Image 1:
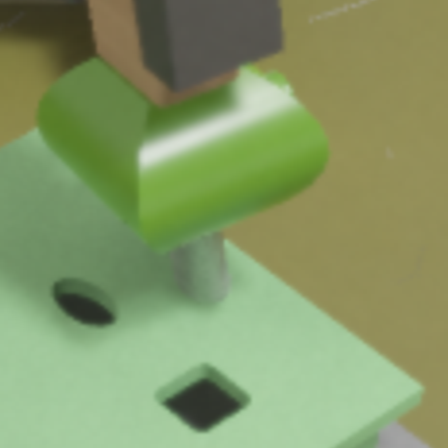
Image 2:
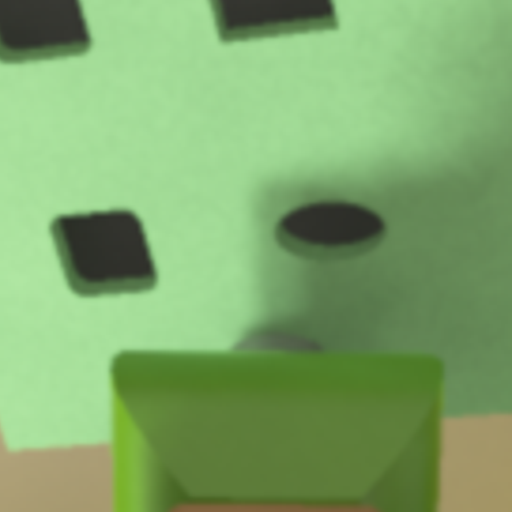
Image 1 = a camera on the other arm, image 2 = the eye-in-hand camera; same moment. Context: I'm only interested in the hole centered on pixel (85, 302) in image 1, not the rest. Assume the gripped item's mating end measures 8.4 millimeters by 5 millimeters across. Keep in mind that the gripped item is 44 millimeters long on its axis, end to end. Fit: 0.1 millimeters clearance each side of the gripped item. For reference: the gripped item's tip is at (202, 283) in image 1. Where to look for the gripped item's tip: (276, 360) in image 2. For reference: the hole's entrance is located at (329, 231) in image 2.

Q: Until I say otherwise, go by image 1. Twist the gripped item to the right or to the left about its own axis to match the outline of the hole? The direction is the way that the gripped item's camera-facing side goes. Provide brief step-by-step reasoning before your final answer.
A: Across its tip, its midline runs from (182, 291) to (222, 275)
Matched to the hole, that would run from (185, 294) to (218, 273)
So it's rolled about 13° to the left
=> Right

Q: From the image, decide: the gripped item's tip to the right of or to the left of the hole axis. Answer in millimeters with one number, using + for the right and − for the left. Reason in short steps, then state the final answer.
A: Tip at (202, 283), hole at (85, 302)
Gap along the axis ≈ 0.9 mm
Pushed straight in, it lands at (202, 289)
Its miss has a component of 116.9 px to the right
Scale that way ≈ 9.7 px/mm
Offset = 116.9 / 9.7 = 12.1 mm
=> 12.1

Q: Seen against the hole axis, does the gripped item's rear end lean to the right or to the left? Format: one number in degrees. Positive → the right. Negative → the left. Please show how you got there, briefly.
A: Tip at (202, 283)
20 mm back along its center line: (176, 117)
If it were straight, that would be at (208, 131)
The difference has a component of 31.3 px to the left
At about 10.28 px/mm, that's 31.3 / 10.28 = 3.0 mm
Its rear end leans asin(3.0 / 20) = 9° that way, so its tip points to the right
=> -9

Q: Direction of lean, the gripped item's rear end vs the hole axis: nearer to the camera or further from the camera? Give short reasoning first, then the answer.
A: If it were straight, the gripped item would be seen about 47° from end-on
It's seen about 55° from end-on
Its rear end leans 55 - 47 = 8° further from the camera, so its tip points nearer to the camera
=> Further

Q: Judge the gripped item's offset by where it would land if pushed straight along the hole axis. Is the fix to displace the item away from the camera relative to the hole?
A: No

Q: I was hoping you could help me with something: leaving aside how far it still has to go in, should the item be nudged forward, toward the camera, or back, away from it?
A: forward
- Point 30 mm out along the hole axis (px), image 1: (82, 67)
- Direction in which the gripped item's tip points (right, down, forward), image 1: [0.14, 0.77, 0.62]
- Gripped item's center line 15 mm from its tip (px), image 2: (276, 468)
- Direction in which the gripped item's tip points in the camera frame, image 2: [0.05, -0.44, 0.89]
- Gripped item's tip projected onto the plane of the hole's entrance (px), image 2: (278, 353)

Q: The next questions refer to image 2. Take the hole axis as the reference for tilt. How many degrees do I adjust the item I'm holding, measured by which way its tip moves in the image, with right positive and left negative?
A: 9°
